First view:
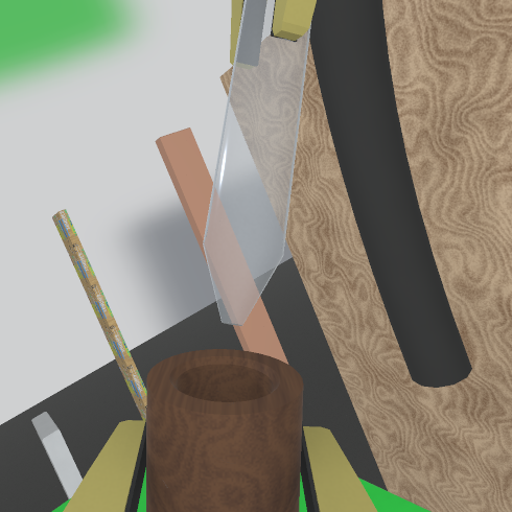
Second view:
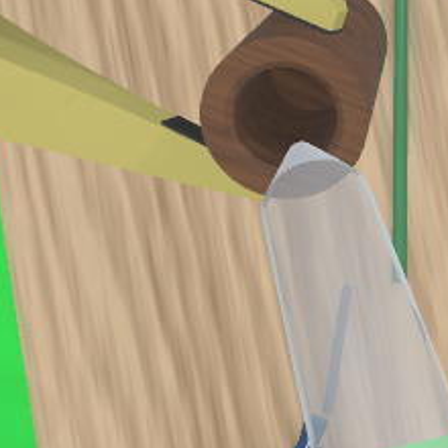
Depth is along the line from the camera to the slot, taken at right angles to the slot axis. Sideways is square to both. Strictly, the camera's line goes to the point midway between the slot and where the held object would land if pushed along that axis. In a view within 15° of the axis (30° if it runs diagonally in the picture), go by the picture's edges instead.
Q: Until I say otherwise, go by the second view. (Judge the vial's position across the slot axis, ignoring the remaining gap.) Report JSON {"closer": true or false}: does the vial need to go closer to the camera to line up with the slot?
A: {"closer": true}
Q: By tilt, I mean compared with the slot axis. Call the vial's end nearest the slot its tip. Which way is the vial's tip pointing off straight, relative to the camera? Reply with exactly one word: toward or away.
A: toward
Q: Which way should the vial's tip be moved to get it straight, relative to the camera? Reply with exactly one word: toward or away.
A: away
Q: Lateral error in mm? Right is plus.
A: 6 mm
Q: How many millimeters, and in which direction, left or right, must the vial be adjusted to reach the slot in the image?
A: 6 mm, left
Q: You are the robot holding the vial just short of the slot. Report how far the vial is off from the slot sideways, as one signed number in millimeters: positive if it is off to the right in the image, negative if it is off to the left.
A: +6 mm
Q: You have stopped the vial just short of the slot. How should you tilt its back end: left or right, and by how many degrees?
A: Left, 22°
